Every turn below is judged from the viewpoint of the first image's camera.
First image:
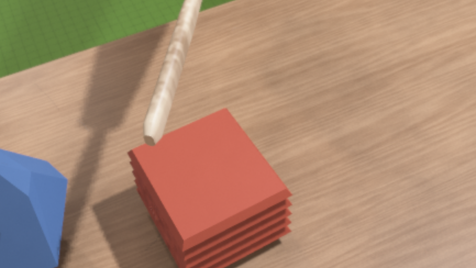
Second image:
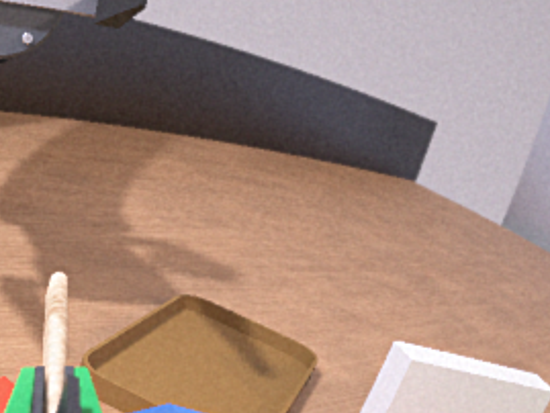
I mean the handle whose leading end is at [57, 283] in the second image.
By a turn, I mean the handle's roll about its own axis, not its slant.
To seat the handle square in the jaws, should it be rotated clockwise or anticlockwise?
clockwise
